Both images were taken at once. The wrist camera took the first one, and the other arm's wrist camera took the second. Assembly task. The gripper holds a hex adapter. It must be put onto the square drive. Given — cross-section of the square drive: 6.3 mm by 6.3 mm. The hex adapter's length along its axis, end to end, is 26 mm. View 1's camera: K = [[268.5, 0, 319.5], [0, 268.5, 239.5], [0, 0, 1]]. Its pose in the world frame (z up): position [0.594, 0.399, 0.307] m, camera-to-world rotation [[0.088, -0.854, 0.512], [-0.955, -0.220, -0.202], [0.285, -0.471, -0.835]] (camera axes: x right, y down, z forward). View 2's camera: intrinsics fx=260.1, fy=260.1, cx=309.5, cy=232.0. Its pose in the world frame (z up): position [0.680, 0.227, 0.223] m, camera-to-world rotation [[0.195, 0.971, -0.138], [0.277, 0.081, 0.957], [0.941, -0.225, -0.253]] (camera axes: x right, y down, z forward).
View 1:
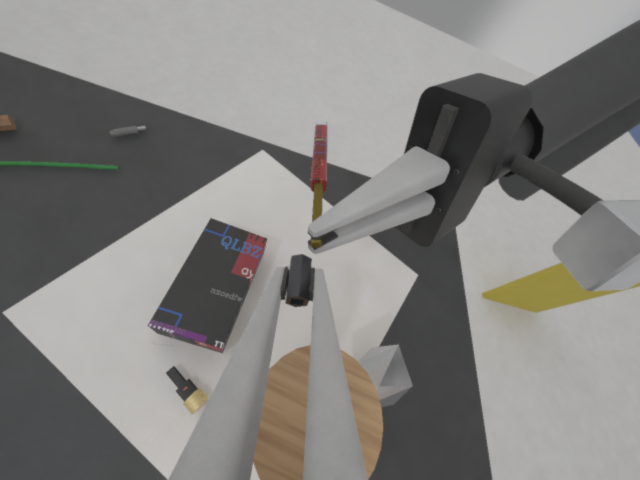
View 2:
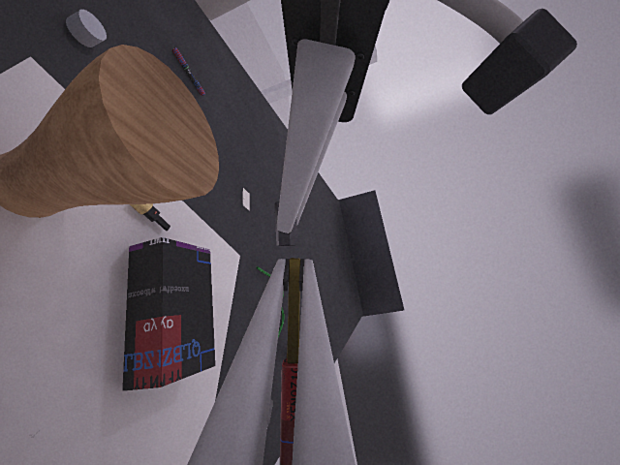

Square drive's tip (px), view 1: [315, 244]
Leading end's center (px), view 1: [300, 260]
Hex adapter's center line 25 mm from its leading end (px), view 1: [297, 299]
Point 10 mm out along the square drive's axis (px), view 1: [315, 258]
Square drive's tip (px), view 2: [295, 258]
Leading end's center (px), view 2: [287, 245]
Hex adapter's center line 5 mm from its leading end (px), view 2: [286, 237]
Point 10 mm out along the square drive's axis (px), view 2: [295, 240]
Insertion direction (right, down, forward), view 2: [-0.01, 1.00, -0.08]
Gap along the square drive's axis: 7.3 mm
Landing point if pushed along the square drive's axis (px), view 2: [287, 257]
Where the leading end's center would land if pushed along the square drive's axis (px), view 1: [301, 250]
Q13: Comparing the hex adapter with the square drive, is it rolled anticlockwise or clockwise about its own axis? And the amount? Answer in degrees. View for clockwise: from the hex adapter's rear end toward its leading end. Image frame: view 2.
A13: Clockwise, 10°
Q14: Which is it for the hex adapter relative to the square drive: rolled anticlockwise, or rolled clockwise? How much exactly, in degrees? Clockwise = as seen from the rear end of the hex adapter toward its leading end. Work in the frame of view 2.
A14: Clockwise, 10°
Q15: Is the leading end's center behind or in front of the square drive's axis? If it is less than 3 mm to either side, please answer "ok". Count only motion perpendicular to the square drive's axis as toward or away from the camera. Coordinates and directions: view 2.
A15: Behind
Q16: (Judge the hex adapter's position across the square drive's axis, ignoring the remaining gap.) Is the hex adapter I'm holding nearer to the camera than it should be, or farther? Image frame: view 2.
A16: It's farther than it should be.
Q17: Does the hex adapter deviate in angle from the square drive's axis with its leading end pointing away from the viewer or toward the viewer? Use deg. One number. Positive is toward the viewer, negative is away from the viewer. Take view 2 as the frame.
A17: 1
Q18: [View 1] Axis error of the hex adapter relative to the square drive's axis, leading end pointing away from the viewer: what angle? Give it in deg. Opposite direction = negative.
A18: -4
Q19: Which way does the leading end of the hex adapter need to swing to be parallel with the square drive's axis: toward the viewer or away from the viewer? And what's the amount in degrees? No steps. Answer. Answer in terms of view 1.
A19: Away, 4°
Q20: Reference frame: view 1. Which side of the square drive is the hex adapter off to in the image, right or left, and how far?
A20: Left, 8.1 mm
